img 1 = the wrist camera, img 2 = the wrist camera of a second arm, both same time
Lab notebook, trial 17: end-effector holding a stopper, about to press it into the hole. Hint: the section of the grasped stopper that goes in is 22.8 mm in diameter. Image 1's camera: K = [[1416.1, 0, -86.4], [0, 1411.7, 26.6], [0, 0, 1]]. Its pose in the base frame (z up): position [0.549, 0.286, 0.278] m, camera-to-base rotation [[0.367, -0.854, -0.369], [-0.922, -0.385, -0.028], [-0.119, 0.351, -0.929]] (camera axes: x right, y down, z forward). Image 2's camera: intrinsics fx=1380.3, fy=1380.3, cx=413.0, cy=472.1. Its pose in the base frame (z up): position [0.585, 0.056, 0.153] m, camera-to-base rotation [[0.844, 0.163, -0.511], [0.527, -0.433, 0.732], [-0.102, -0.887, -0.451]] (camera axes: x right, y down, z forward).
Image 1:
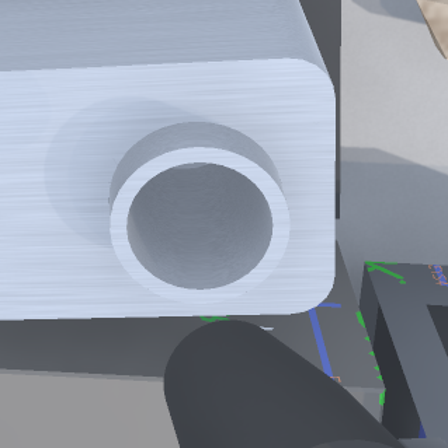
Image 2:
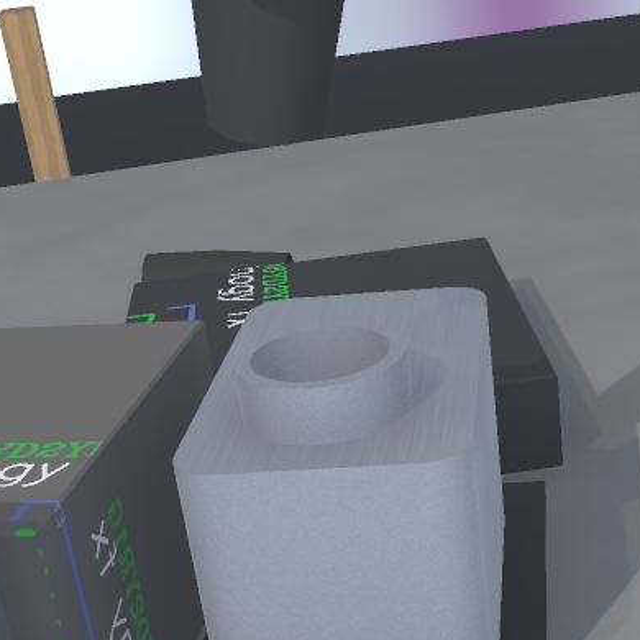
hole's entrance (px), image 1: [199, 227]
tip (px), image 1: [226, 381]
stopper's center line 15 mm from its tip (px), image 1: [259, 426]
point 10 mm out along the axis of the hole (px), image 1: [203, 257]
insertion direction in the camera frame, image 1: [0.12, -0.35, 0.93]
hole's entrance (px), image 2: [319, 353]
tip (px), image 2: [265, 119]
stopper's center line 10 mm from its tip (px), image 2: [266, 56]
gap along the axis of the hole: 39.1 mm
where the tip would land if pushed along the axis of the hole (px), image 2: [301, 356]
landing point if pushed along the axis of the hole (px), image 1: [206, 242]

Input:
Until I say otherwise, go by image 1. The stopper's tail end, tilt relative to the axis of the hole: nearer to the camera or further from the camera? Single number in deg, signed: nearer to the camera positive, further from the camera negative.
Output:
10

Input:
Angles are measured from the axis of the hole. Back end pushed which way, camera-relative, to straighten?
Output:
Away from the camera.

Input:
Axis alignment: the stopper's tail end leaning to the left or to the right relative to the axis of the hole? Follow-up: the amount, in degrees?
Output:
12° right

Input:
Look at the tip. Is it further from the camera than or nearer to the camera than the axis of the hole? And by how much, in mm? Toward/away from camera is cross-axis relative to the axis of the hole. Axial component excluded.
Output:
3.0 mm further

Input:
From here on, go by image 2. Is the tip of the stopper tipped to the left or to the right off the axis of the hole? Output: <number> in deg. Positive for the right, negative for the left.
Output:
-9

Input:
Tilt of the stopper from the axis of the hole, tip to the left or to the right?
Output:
left

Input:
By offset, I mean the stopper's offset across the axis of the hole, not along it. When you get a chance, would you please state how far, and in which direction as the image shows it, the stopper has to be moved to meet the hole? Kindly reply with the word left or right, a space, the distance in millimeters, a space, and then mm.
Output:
right 3.1 mm

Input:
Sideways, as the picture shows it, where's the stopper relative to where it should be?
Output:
Too far left

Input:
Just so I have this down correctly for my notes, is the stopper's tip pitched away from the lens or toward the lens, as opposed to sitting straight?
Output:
Away
